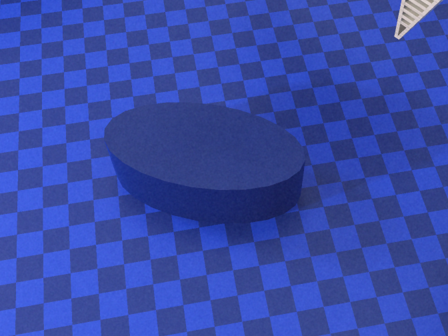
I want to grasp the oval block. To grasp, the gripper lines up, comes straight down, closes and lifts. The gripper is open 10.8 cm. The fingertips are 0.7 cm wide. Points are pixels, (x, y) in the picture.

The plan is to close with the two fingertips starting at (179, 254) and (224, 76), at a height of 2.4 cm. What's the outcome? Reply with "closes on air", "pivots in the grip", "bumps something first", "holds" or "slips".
holds
